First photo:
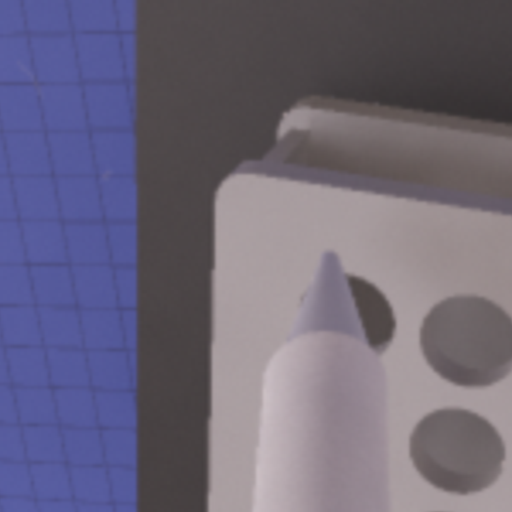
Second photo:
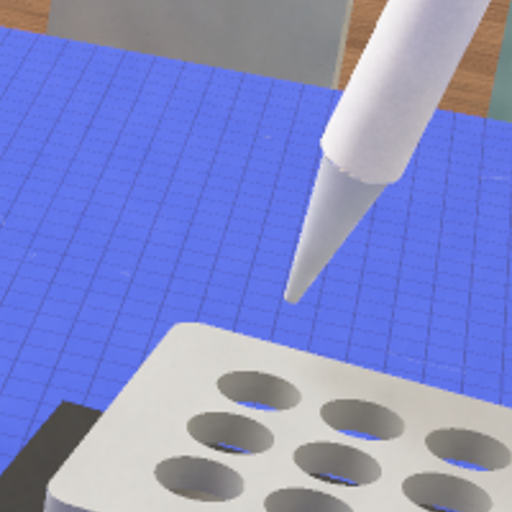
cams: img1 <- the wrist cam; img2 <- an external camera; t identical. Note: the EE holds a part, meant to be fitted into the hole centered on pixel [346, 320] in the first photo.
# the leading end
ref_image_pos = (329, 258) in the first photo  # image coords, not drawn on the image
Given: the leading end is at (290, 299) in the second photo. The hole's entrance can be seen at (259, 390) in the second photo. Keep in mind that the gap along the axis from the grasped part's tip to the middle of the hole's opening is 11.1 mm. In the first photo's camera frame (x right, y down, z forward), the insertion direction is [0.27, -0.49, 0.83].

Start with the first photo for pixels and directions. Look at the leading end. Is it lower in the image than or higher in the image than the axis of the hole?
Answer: higher
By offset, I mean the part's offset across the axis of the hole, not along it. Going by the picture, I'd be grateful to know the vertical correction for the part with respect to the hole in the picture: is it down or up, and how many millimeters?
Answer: Down, 13.9 mm
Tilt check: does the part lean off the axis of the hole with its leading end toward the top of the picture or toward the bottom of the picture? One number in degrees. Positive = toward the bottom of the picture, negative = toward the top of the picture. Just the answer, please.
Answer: -5
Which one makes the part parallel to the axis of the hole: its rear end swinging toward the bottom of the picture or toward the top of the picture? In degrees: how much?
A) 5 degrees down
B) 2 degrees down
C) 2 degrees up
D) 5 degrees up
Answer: D
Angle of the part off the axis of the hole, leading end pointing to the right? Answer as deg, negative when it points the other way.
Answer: -15
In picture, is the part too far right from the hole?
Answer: Yes
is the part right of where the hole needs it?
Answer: yes
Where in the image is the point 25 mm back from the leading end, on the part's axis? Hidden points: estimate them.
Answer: (326, 361)
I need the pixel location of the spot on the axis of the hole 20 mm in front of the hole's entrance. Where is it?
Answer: (306, 384)
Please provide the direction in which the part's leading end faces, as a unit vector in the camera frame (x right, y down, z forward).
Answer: [0.02, -0.59, 0.81]
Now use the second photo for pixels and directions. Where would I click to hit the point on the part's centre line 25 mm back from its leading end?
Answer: (349, 180)
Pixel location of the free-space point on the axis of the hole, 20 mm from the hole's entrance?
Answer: (278, 280)
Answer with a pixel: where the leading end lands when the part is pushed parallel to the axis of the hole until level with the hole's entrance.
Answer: (279, 358)
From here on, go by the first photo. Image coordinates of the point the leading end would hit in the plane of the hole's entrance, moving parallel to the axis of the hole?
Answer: (351, 227)
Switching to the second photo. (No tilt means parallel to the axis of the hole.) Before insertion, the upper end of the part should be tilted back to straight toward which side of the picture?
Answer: Left
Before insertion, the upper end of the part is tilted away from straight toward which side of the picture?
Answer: Right
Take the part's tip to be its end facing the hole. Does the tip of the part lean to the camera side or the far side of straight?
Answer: It leans to the far side, by 7°.
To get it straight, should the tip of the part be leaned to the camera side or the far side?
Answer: Lean it 7° to the camera side.
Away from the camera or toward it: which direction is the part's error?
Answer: Away from the camera.
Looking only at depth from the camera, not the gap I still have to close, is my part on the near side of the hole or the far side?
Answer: It's on the far side.
